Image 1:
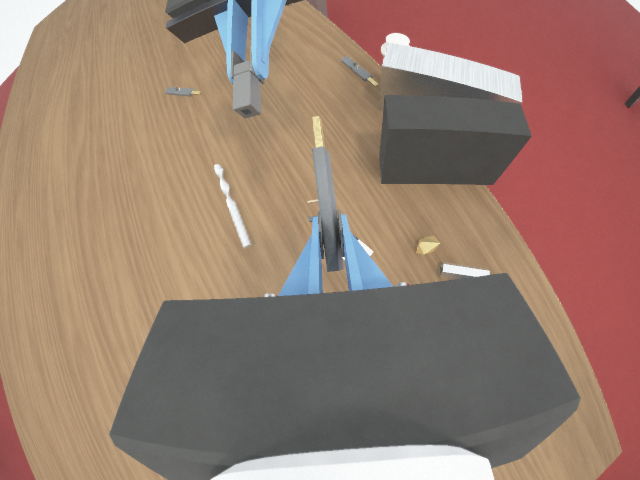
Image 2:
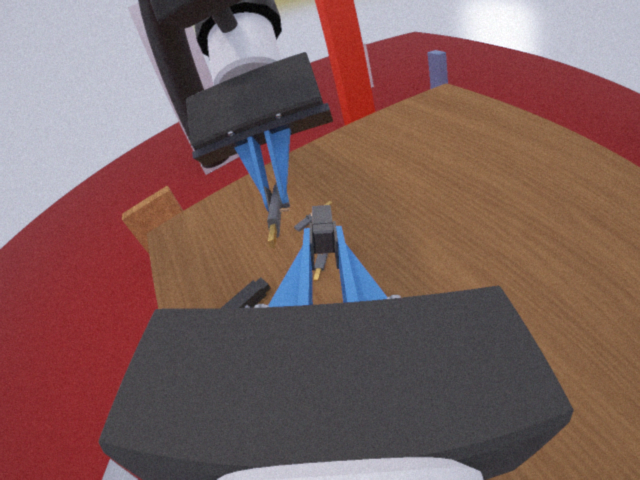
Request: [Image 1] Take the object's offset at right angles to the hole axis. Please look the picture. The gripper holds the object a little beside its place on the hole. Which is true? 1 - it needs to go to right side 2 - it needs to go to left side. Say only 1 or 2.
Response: 2

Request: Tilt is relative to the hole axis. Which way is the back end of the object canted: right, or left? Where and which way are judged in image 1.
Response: It's canted right.

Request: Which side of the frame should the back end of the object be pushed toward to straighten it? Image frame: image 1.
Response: Left

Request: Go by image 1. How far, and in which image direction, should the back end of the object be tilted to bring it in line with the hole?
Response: 2° to the left

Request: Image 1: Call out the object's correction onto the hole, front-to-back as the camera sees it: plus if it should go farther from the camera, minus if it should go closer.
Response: -5 mm

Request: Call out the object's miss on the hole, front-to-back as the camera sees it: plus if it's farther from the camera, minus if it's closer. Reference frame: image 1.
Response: +5 mm

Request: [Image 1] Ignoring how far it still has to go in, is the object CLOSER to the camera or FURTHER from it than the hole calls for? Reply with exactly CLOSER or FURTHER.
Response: FURTHER
